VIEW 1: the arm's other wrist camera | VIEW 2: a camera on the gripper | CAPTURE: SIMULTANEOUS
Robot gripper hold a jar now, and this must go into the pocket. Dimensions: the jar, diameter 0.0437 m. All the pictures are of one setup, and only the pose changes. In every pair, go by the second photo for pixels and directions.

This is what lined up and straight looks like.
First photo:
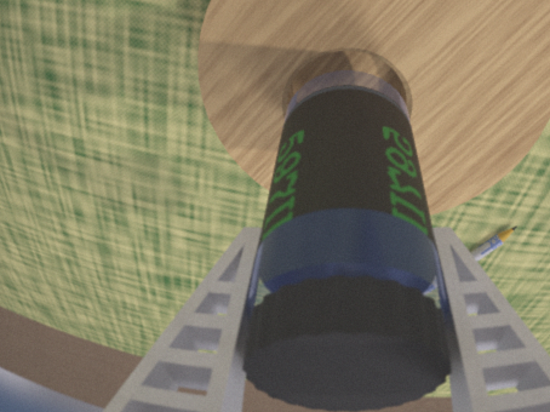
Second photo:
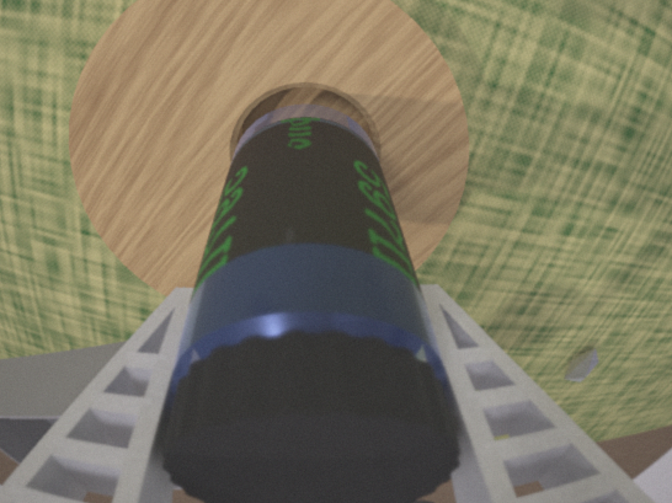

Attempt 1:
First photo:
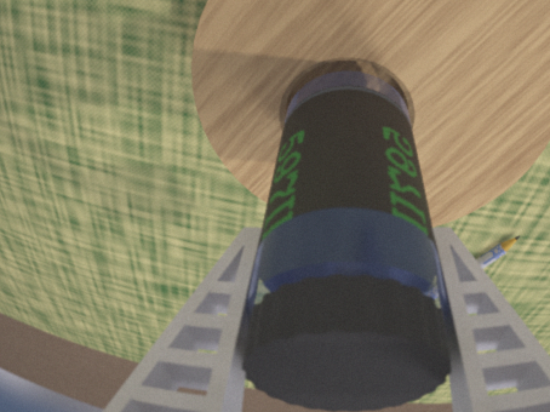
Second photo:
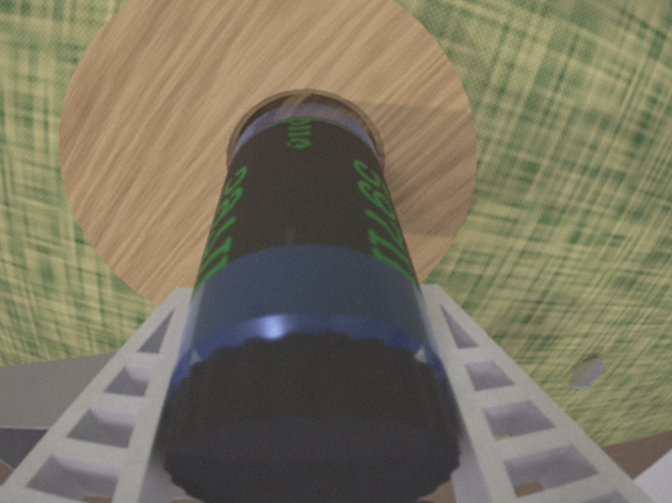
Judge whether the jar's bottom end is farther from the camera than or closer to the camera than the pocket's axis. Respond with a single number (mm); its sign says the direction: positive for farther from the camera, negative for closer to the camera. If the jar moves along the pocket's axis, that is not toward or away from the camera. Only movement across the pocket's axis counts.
0

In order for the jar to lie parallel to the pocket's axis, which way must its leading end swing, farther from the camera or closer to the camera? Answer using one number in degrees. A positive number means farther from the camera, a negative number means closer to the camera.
0

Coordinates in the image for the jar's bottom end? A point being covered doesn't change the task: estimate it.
[304, 169]

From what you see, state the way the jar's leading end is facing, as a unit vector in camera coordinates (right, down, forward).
[-0.07, -0.48, 0.88]
